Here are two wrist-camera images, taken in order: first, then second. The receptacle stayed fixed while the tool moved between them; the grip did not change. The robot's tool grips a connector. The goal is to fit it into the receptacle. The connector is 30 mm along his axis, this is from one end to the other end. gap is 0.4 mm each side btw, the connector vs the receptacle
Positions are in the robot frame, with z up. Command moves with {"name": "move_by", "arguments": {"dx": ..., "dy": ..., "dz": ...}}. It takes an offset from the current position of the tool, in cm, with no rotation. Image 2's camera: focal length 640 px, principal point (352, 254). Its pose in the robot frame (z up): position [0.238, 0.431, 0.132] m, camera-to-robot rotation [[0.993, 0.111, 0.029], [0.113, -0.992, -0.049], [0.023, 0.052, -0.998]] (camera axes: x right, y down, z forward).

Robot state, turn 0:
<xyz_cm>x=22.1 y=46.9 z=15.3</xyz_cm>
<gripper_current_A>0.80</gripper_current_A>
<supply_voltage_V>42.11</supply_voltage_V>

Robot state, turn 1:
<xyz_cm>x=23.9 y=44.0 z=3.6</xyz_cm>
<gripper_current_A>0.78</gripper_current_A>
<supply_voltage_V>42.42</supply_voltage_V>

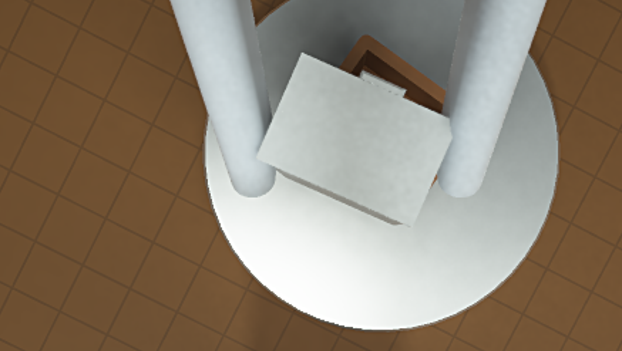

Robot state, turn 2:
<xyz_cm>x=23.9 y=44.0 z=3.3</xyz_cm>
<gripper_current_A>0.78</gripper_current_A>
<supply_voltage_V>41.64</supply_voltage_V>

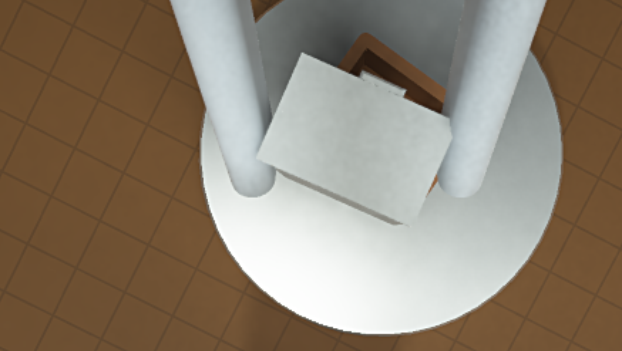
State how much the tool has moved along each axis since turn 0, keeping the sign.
x=1.8 y=-2.9 z=-12.0
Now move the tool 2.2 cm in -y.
{"name": "move_by", "arguments": {"dx": 0.0, "dy": -2.2, "dz": 0.0}}
